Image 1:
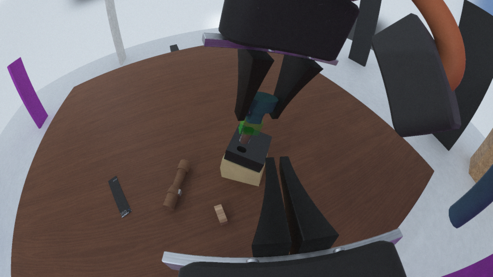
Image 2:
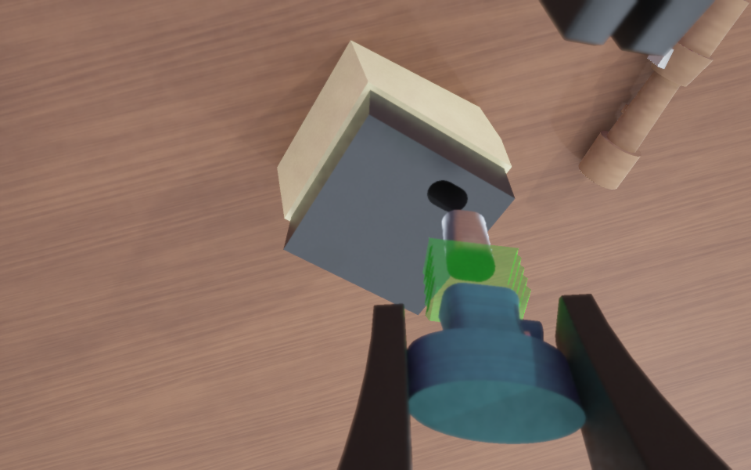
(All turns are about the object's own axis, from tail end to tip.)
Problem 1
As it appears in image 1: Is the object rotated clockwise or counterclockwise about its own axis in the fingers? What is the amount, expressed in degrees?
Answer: Clockwise, 10.8°

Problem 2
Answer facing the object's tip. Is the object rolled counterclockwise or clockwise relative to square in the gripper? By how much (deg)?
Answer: Counterclockwise, 10.8°
